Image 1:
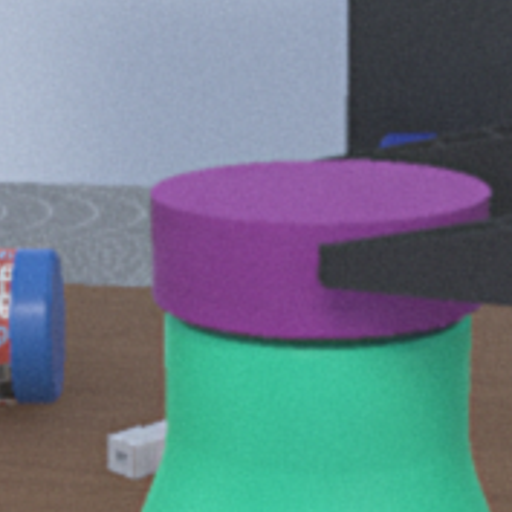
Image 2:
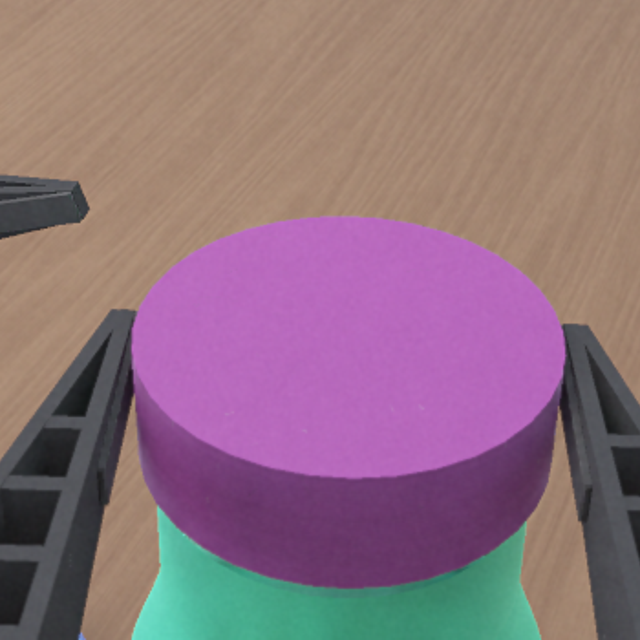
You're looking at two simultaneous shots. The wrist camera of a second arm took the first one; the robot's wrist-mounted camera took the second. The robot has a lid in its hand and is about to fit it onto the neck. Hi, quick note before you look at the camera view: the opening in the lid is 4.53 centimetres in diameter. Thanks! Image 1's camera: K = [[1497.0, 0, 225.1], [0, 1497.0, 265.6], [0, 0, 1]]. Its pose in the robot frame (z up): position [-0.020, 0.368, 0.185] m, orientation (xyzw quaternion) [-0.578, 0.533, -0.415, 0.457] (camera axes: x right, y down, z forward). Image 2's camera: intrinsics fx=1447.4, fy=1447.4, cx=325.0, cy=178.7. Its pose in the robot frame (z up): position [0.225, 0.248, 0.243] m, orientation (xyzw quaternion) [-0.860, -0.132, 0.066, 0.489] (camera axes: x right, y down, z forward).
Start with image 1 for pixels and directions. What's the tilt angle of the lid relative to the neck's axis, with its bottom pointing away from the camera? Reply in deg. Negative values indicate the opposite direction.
0
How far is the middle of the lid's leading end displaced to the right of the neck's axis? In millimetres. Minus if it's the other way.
0
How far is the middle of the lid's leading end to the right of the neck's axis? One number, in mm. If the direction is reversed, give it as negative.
0
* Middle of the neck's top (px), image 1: (317, 307)
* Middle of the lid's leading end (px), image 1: (318, 292)
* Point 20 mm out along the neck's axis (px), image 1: (318, 171)
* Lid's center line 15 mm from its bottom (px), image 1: (318, 190)
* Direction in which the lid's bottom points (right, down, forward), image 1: [0.01, 0.97, 0.24]
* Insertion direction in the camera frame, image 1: [0.01, 0.97, 0.24]
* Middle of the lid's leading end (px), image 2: (345, 436)
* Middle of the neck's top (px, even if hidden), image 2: (343, 449)
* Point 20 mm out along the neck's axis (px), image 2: (347, 312)
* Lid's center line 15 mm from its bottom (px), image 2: (348, 333)
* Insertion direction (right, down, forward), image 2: [-0.02, 0.86, 0.51]
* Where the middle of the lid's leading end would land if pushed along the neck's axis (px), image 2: (344, 450)
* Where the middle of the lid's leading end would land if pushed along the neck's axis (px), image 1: (318, 307)
